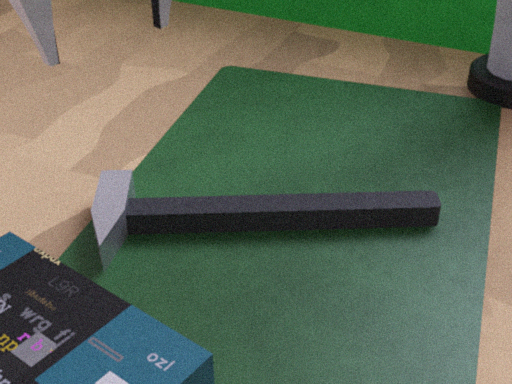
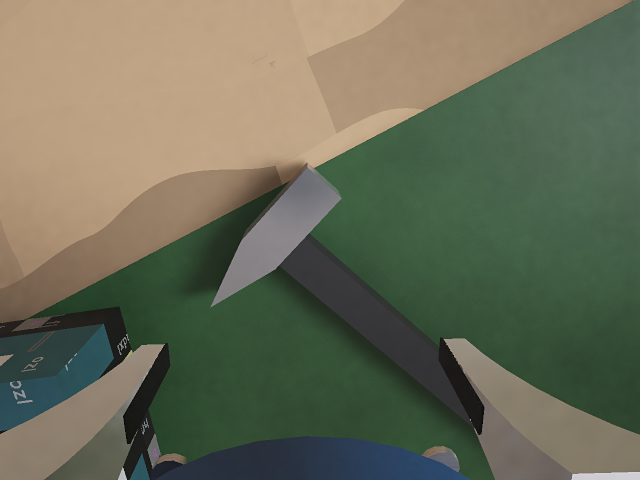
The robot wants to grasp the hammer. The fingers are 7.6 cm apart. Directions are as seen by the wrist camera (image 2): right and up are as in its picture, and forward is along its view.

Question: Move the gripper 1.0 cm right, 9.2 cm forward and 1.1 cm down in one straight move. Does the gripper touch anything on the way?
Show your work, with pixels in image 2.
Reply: Path of the gripper's tip: (305, 351) to (332, 328)
Height above the table: 13.7 cm to 5.1 cm
Nothing is in the way.
Answer: No.

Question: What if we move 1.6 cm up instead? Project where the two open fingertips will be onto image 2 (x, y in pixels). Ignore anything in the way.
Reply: (169, 295) and (439, 291)

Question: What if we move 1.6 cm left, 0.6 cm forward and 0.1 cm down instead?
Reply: (119, 352) and (379, 347)
